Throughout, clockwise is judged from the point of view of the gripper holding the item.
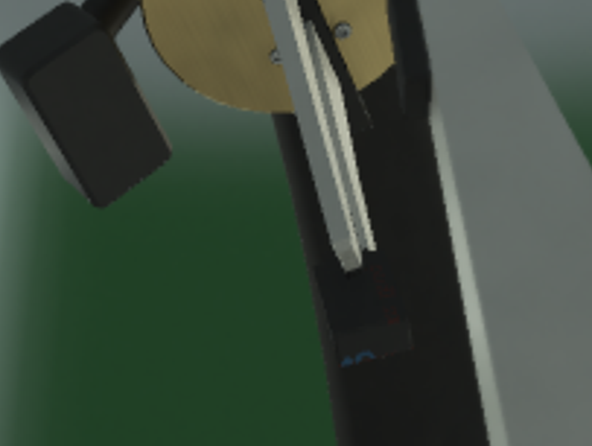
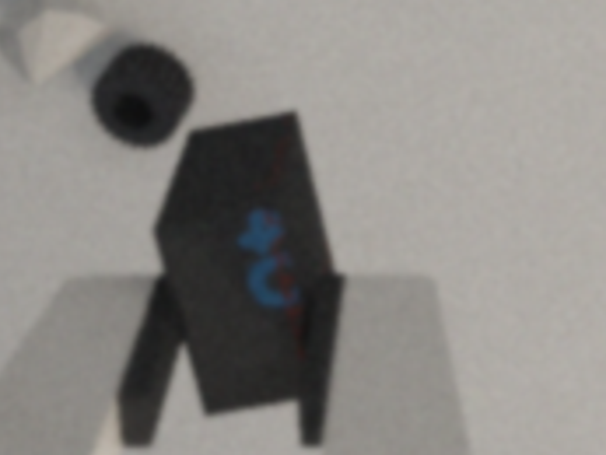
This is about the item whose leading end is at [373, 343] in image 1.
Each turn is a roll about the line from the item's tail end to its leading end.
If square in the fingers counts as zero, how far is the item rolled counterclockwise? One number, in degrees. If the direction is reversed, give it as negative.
11
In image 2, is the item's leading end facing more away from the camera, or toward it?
away
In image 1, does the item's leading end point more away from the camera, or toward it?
toward
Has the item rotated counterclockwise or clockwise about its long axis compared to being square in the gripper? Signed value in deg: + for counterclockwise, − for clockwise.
11
